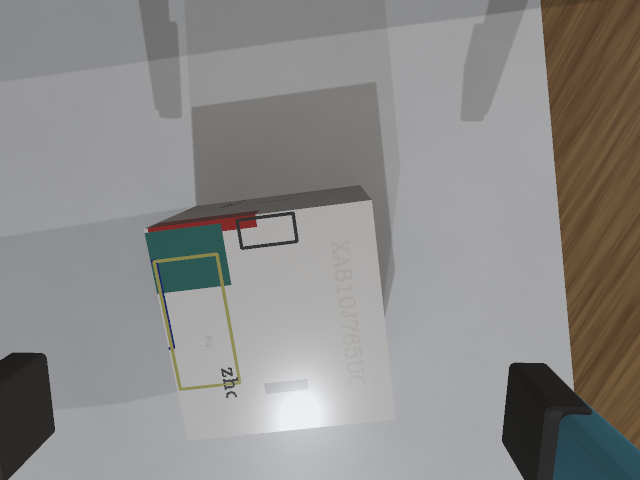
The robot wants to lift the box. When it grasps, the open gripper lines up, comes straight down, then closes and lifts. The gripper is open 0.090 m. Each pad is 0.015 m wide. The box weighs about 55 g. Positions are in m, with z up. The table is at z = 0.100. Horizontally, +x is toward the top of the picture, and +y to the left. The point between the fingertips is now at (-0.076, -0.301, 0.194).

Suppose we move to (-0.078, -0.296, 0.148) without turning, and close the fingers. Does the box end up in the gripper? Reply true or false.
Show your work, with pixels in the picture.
Open fingertips: (128, 319) and (430, 325)
Their height above the table: 0.048 m
Way in: clear.
The fingers overlap it by 0.003 m from their tips.
Width at the pads: 0.066 m
Once gripped, the pads press on it about 10° from head-on.
Weight: about 55 g
Center of mass: (283, 299), 0.001 m horizontally from the middle of where it's gripped
The pads can hold that.
Answer: true
